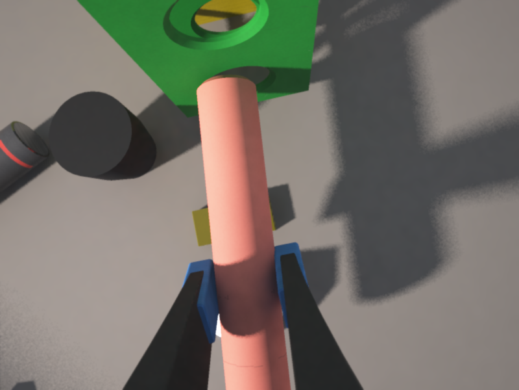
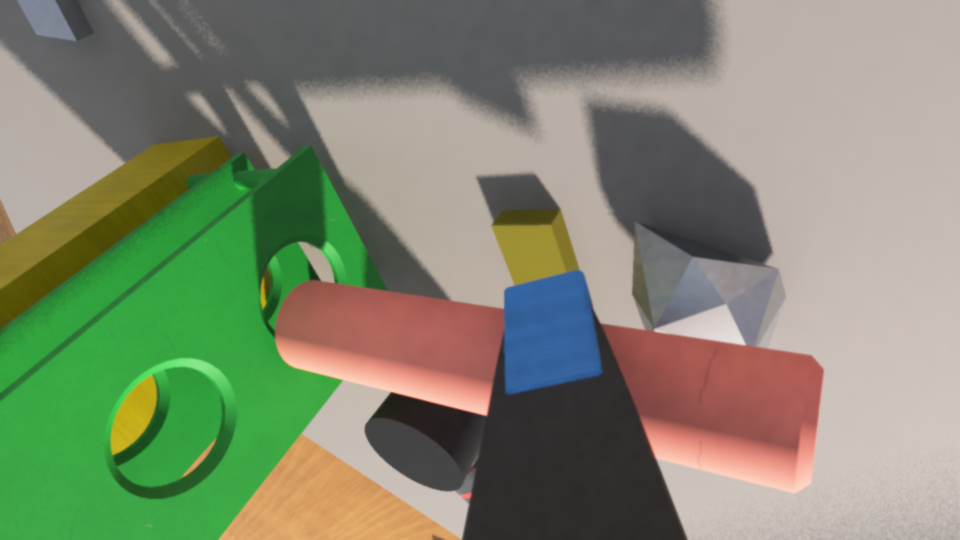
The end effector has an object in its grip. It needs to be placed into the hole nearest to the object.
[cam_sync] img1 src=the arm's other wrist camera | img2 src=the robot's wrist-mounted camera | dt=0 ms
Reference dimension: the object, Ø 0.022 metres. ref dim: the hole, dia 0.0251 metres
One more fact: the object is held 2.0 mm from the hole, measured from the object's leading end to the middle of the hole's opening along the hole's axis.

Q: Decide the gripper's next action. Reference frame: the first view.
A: Tilt the object's back end 5° to the right, pivoting on its tip. Move the object 5 mm to the right and 6 mm away from the viewer. Then push it straight in.
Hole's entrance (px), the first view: [239, 84]
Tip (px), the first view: [226, 85]
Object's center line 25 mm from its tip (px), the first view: [233, 150]
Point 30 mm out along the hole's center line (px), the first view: [254, 158]
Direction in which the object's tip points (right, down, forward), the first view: [-0.11, -0.99, 0.10]
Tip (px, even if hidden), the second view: [304, 323]
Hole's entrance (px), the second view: [306, 291]
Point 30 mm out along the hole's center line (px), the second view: [396, 299]
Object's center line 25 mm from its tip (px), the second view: [382, 338]
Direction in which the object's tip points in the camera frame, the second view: [-0.86, -0.10, 0.50]
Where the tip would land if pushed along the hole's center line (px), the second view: [298, 322]
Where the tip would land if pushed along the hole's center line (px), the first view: [225, 80]
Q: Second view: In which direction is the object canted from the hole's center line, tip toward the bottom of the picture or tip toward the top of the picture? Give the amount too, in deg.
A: Up, 3°
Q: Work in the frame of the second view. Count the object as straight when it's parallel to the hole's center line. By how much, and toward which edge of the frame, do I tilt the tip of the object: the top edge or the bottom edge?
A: 3° toward the bottom edge
